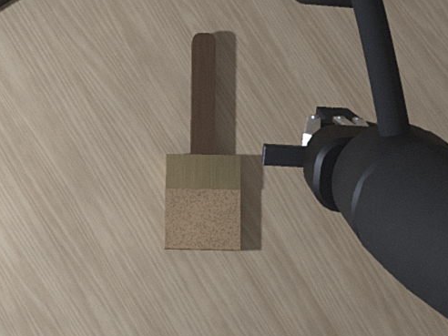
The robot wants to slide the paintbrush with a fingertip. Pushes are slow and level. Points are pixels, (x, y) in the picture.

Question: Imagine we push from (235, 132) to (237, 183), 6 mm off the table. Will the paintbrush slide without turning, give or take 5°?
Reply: No.
